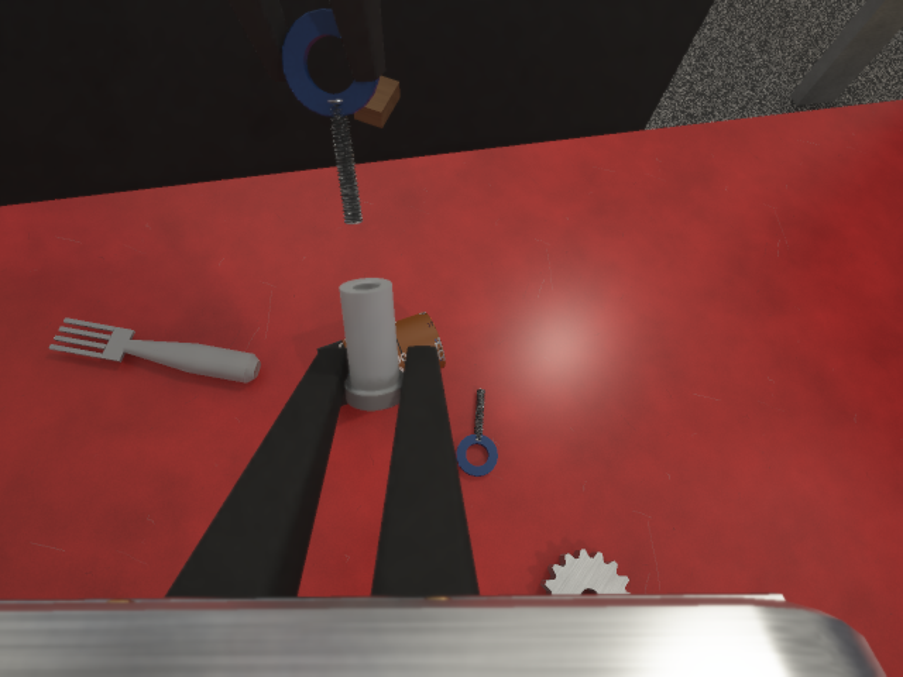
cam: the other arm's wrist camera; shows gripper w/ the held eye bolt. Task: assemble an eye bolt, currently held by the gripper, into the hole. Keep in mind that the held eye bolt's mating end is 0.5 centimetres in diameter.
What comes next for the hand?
Move the eye bolt 0.11 cm right and 3.60 cm closer to the camera. Then push it straight in.
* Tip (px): (353,222)
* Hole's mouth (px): (365,285)
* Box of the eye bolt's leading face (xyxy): [344, 220, 363, 224]
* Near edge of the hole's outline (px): (366,289)
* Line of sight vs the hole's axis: 73 degrees
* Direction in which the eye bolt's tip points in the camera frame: [0.06, 0.91, 0.42]
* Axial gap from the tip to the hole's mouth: 0.64 cm
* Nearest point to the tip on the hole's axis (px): (362,254)
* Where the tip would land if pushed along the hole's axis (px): (356,246)
